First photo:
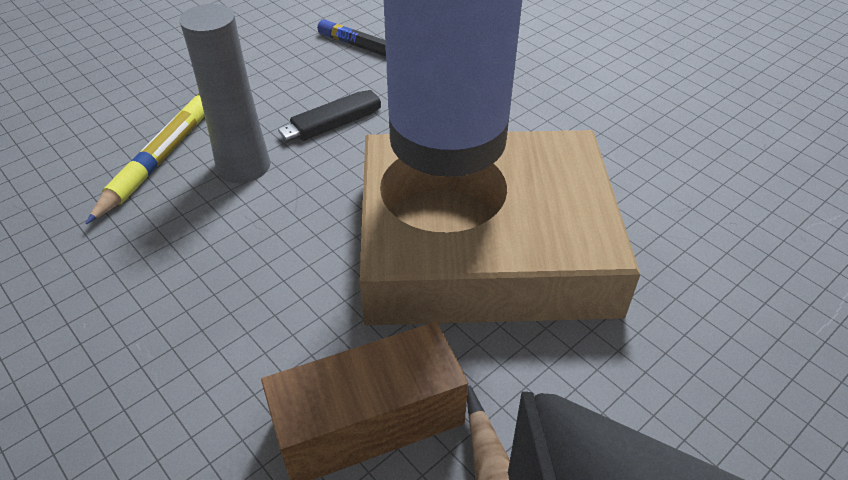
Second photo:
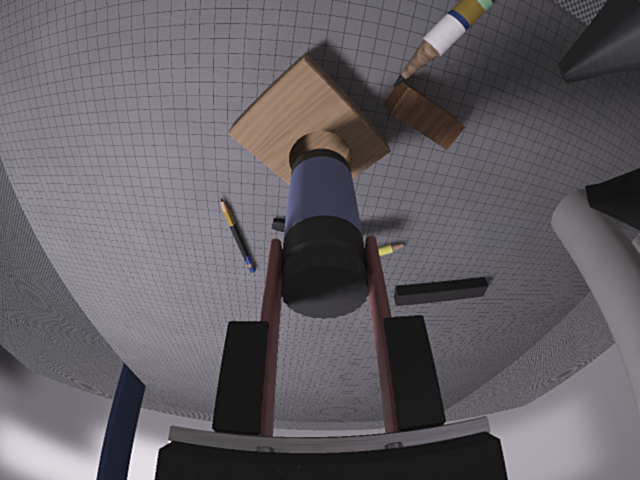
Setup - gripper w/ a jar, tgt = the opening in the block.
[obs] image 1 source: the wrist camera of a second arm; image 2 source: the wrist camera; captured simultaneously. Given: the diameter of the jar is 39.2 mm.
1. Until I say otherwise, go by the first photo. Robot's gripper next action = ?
It's lined up and straight, so slide it straight in.
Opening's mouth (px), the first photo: (443, 186)
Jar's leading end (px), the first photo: (447, 142)
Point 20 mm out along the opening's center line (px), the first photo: (444, 142)
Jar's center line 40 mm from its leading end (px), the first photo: (451, 36)
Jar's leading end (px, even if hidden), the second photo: (321, 173)
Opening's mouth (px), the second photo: (320, 160)
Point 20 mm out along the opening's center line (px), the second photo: (321, 174)
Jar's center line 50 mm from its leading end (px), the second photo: (322, 222)
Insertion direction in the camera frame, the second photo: [-0.01, -0.69, 0.73]
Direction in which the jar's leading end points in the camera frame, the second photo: [-0.01, -0.69, 0.73]
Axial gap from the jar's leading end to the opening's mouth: 20.9 mm
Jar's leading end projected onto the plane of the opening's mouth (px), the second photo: (320, 158)
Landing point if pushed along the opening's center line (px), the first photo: (446, 187)
